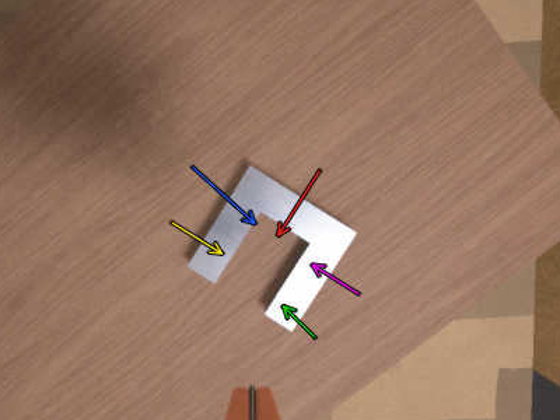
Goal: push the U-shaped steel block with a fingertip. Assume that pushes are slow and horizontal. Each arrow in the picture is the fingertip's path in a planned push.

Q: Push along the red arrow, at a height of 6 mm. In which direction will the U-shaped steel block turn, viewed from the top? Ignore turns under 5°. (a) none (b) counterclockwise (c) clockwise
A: a
